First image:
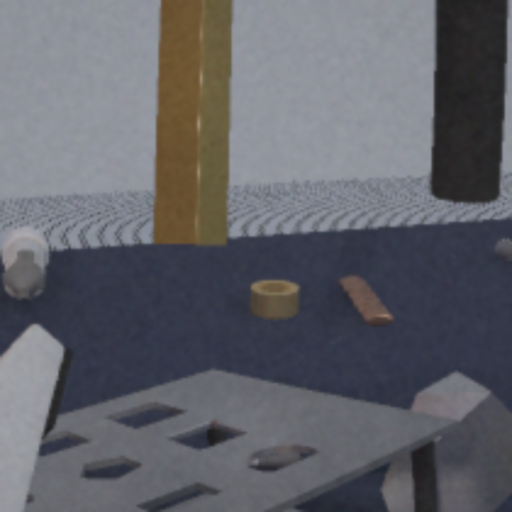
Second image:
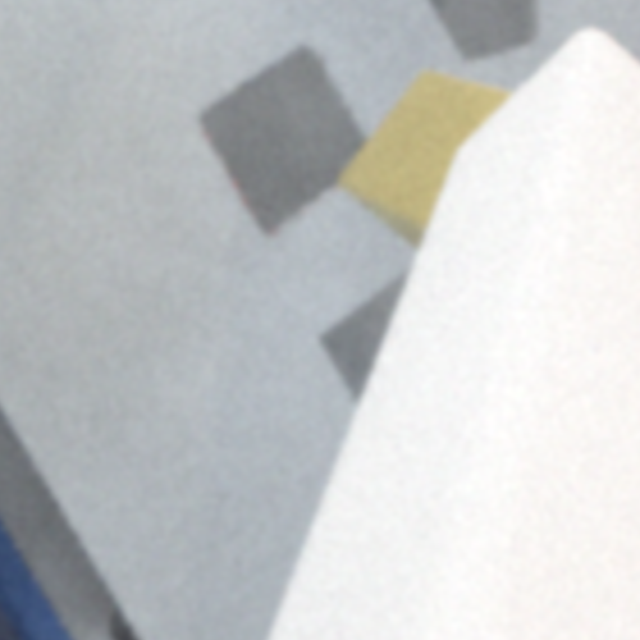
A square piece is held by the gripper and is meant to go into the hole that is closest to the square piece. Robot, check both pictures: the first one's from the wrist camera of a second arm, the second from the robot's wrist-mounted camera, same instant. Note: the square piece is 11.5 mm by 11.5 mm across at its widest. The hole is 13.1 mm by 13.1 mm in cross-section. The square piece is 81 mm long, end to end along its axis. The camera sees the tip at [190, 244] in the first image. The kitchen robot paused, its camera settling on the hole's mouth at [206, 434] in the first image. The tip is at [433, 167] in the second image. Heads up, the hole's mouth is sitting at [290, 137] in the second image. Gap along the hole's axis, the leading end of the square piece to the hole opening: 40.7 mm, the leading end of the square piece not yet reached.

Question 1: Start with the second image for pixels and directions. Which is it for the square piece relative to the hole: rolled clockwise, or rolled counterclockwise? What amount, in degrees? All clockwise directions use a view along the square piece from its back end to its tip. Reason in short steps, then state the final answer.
Across its tip, its midline runs from [388, 226] to [477, 110]
Matched to the hole, that would run from [373, 208] to [492, 127]
So it's rolled about 20° counterclockwise
Final answer: Counterclockwise, 20°
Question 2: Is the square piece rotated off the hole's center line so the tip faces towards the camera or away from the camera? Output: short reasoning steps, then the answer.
Tip at [433, 167]
10 mm back along its center line: [463, 180]
If it were straight, that would be at [481, 165]
The difference has a component of 18.2 px towards the camera
At about 11.93 px/mm, that's 18.2 / 11.93 = 1.5 mm
Its back end leans asin(1.5 / 10) = 9° that way, so its tip points away from the camera
Final answer: Away
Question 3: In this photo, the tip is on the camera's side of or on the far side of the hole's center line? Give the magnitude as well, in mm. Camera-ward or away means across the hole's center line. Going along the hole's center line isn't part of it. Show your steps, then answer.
The second image: tip at [433, 167], hole at [290, 137]
The first image: tip at [190, 244], hole at [206, 434]
Let g be the gap along the axis, d the offset away from the second image's camera, and s the offset downward in the second image
s ≈ 3.4 mm
In the second image it looks 11.3 mm out along the axis: 0.32 g + 0.95 d - 0.02 s = 11.3
In the first image it looks 39.7 mm out along the axis: 0.95 g - 0.02 d + 0.32 s = 39.7
Solving: g = 40.6 mm, d = -1.7 mm
Final answer: Camera's side, 1.7 mm
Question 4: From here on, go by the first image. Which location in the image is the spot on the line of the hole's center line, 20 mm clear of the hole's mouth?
[195, 344]
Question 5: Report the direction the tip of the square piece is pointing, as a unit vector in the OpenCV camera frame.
[-0.02, 1.00, -0.01]
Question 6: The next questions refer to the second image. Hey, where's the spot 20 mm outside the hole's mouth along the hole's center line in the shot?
[364, 131]
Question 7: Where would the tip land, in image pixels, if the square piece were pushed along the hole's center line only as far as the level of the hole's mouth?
[273, 176]
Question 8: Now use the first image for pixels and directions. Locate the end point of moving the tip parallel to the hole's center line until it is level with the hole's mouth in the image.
[213, 428]
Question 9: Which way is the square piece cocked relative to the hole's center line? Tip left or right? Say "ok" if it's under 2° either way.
Left
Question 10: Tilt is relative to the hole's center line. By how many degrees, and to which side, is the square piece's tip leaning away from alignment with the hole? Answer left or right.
8 degrees, left
